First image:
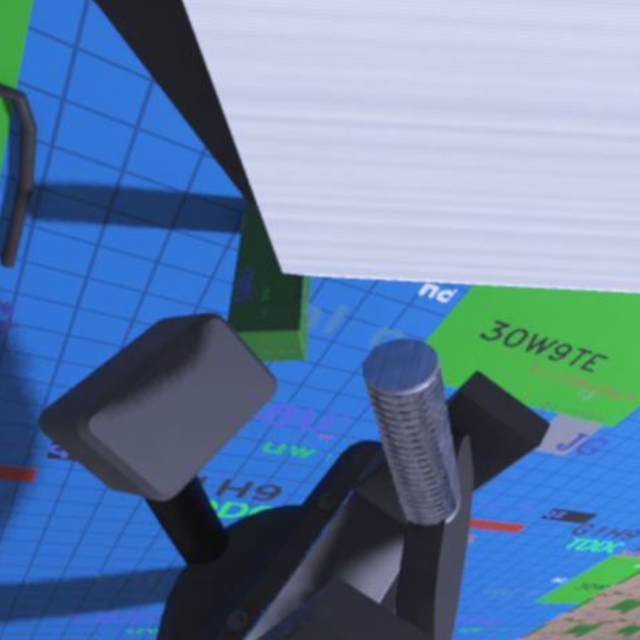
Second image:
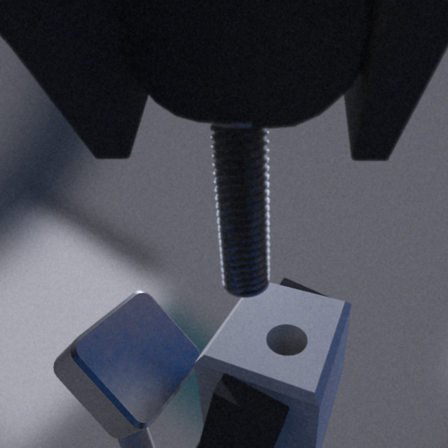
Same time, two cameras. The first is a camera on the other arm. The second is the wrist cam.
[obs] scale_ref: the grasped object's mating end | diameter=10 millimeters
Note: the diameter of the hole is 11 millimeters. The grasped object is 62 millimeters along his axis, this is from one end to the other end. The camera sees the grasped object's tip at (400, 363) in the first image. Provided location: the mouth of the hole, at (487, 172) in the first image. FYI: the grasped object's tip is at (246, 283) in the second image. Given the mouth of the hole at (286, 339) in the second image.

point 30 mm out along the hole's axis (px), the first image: (498, 361)
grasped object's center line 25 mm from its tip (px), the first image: (424, 471)
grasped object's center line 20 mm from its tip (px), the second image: (242, 196)
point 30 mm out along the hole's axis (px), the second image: (289, 242)
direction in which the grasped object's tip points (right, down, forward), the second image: [0.01, 0.88, 0.47]
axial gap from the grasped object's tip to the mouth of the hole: 25.2 mm
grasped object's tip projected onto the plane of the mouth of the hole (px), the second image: (249, 366)
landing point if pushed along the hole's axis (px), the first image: (362, 195)
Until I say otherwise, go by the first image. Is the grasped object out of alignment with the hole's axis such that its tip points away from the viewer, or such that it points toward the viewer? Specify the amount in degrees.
0°
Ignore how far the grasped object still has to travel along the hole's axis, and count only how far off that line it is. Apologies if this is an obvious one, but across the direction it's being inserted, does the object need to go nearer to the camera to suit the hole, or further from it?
further
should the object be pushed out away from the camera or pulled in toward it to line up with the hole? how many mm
pushed out away from the camera, 2.2 mm
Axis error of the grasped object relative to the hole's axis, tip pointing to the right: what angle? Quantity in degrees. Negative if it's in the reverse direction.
0
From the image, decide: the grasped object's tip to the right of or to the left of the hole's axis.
left
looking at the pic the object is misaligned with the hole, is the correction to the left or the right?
to the right
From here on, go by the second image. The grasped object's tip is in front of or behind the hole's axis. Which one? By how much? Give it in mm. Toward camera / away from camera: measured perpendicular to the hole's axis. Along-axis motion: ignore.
8.8 mm in front
